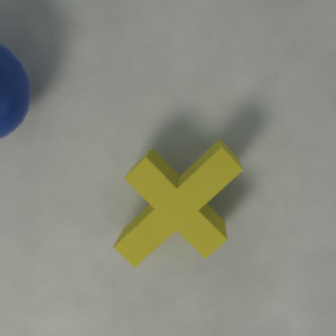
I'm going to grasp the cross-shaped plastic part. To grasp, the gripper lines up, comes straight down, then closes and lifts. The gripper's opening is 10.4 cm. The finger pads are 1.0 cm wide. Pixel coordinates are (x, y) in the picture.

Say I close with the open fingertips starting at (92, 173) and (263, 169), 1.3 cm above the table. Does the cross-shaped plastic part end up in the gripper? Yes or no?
Yes
